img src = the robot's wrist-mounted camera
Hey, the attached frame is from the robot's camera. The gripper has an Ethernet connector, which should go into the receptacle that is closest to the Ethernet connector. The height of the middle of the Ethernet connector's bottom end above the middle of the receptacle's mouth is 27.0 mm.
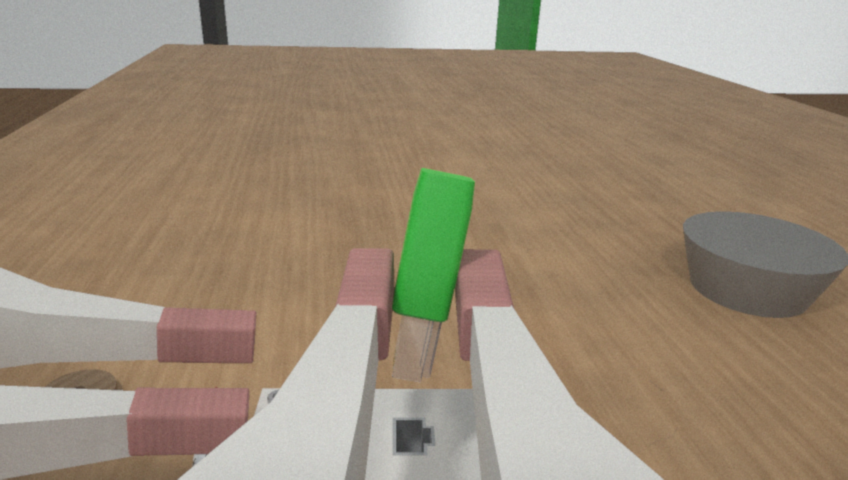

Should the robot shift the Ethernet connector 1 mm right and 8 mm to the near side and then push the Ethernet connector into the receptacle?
No. That move goes the wrong way. Swing the Ethernet connector's top 9° left and 14° to the near side, pivoting on its lower end. Twist it 3° counterclockwise, as seen from its top. Shift the Ethernet connector 1 mm right and 8 mm to the far side. Then guide it straight in.
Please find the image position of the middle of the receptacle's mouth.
(409, 435)
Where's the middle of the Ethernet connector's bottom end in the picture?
(406, 370)
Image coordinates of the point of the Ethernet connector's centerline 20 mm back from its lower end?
(423, 289)
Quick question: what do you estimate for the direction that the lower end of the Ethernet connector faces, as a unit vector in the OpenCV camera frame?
[-0.20, 0.96, 0.18]
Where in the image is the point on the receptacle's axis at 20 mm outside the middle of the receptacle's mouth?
(411, 374)
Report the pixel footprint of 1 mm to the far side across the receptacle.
2.7
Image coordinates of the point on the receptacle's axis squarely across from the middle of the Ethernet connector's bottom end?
(412, 350)
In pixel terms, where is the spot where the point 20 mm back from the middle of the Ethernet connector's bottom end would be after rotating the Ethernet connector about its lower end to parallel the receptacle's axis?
(408, 295)
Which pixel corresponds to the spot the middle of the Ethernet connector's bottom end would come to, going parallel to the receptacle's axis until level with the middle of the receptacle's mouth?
(403, 457)
